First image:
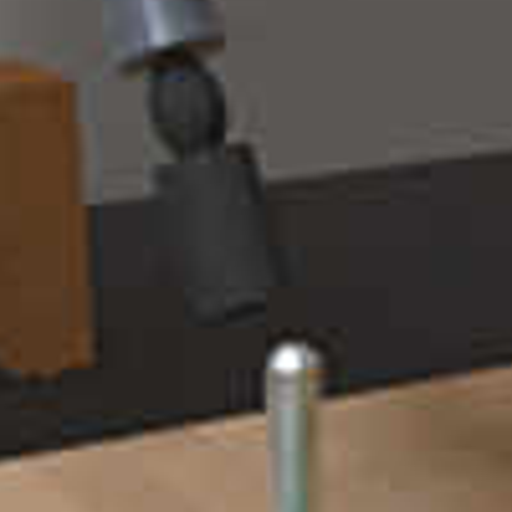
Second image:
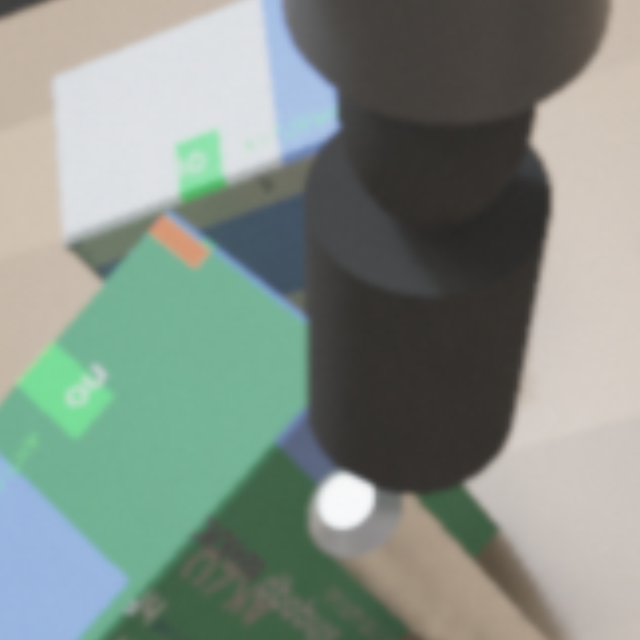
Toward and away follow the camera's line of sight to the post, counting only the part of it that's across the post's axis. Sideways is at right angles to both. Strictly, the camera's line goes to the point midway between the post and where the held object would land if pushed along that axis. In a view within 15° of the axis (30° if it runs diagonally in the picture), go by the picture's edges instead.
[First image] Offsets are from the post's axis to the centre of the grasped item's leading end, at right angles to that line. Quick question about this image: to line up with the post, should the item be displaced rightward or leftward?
It should be displaced rightward.
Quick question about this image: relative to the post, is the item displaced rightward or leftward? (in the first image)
It's displaced leftward.
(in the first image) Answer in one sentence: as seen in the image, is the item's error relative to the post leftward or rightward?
Its error is leftward.
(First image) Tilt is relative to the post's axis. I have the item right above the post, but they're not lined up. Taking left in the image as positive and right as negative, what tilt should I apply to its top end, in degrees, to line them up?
-14°
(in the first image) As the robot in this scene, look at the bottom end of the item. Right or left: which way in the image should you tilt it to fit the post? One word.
left
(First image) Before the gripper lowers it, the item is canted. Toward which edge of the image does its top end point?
Left
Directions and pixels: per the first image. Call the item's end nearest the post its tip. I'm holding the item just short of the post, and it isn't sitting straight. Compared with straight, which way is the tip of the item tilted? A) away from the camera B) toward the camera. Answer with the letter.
B
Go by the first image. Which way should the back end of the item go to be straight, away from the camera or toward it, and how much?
Toward the camera, 20 degrees.
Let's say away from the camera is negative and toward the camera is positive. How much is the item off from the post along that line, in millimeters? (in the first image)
-4.7 mm
